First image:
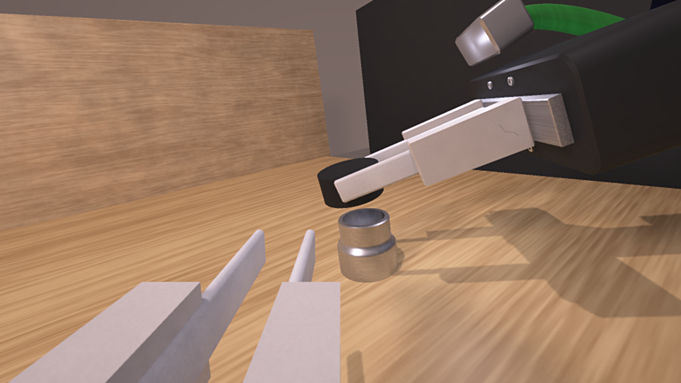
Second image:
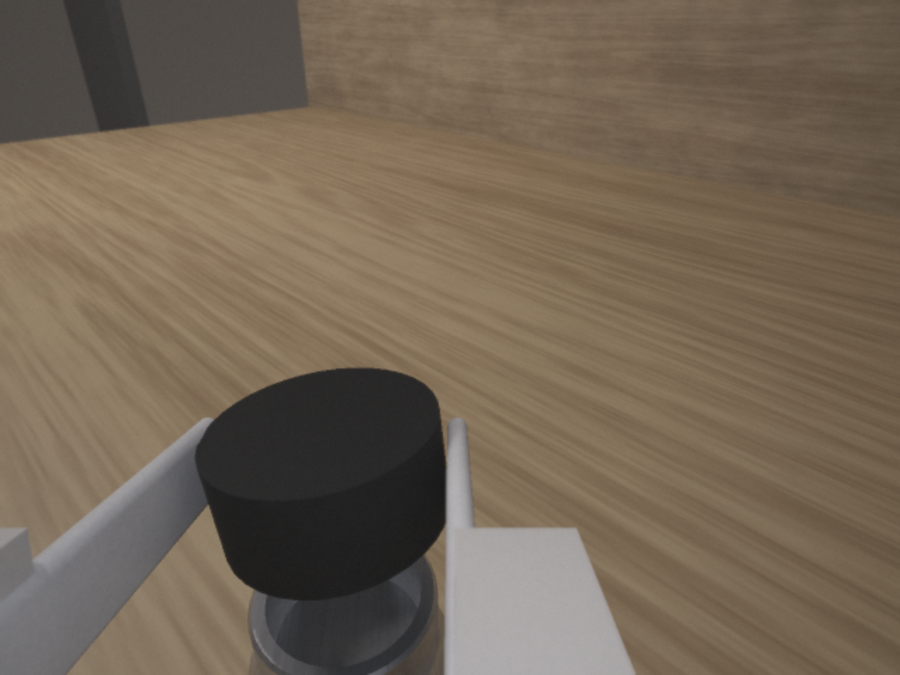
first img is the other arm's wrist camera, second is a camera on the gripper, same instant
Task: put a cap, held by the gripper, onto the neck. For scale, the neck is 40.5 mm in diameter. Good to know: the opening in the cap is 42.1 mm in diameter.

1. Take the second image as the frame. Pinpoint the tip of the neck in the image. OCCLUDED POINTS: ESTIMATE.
(344, 592)

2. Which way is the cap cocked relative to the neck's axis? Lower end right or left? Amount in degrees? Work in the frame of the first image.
right, 6.2°

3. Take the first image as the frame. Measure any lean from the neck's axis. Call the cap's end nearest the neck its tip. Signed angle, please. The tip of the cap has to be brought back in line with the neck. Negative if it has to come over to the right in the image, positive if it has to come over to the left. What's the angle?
6.2°

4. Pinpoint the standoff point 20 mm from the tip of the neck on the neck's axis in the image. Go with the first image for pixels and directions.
(360, 192)

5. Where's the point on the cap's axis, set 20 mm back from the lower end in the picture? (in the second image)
(322, 430)

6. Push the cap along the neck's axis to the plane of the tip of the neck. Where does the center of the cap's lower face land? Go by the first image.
(356, 217)

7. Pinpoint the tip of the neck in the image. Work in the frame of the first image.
(363, 216)

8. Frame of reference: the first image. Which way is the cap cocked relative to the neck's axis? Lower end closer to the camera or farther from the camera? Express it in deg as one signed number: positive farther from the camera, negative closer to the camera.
4.7

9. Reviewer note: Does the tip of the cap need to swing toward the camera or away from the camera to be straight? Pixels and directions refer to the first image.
The tip needs to swing 4.7° toward the camera.

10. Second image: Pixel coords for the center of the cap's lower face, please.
(340, 511)

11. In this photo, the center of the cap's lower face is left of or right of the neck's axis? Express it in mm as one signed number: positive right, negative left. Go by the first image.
-5

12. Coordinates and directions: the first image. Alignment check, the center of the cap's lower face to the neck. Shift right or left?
right

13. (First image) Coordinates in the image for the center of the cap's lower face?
(353, 194)

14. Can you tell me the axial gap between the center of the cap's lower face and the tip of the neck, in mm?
19 mm

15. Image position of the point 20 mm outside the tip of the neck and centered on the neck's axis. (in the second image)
(335, 526)

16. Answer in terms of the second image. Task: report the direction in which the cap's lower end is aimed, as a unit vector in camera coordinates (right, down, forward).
[0.09, 0.91, 0.40]

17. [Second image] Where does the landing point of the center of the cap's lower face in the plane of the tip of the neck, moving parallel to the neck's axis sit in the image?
(347, 571)

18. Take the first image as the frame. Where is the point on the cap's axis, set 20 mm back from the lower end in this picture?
(347, 170)

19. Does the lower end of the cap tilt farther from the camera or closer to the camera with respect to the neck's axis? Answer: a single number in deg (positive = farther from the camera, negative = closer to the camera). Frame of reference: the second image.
-6.8

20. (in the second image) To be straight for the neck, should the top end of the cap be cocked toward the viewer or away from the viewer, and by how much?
Toward the viewer, 6.8°

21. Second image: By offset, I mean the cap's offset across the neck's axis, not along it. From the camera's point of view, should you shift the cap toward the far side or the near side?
The near side

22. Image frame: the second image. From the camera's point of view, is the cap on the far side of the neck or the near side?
The far side
